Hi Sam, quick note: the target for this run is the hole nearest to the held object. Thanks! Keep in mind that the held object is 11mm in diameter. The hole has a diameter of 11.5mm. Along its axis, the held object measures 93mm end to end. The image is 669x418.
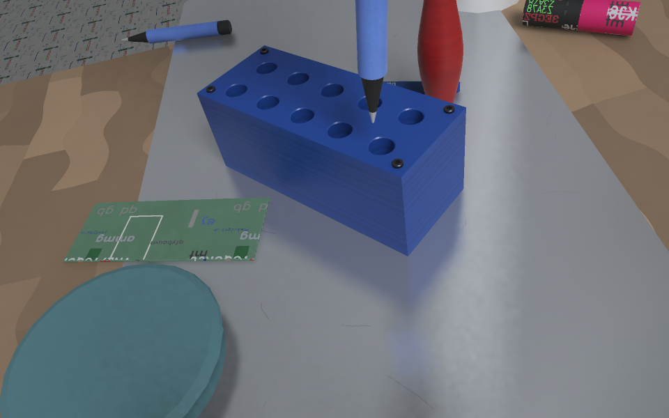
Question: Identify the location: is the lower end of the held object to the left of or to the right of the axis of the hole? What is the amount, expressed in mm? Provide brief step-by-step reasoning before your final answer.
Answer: Leading end at [372, 122], hole at [381, 145]
Gap along the axis ≈ 14.9 mm
Pushed straight in, it lands at [376, 149]
Its miss has a component of 5.5 px to the left
Scale that way ≈ 2.33 px/mm
Offset = 5.5 / 2.33 = 2.4 mm
Answer: left, 2.4 mm
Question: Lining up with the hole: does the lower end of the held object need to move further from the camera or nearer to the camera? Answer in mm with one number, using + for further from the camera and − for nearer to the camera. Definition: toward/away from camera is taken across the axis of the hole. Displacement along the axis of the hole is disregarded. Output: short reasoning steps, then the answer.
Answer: Leading end at [372, 122], hole at [381, 145]
Gap along the axis ≈ 14.9 mm
Pushed straight in, it lands at [376, 149]
Its miss has a component of 3.4 px nearer to the camera
Scale that way ≈ 1.5 px/mm
Offset = 3.4 / 1.5 = 2.3 mm
Answer: 2.3
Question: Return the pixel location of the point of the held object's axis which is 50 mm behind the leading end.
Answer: [371, 6]
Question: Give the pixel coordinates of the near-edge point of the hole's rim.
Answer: [382, 154]
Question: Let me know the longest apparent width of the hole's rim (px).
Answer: 26 px
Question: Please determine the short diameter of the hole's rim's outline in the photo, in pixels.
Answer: 17 px
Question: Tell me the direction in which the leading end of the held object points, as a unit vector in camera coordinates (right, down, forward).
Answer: [0.06, 0.68, 0.73]
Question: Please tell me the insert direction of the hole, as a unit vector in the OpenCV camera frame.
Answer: [0.14, 0.69, 0.71]
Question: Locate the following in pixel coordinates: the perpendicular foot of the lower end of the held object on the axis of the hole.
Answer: [378, 117]
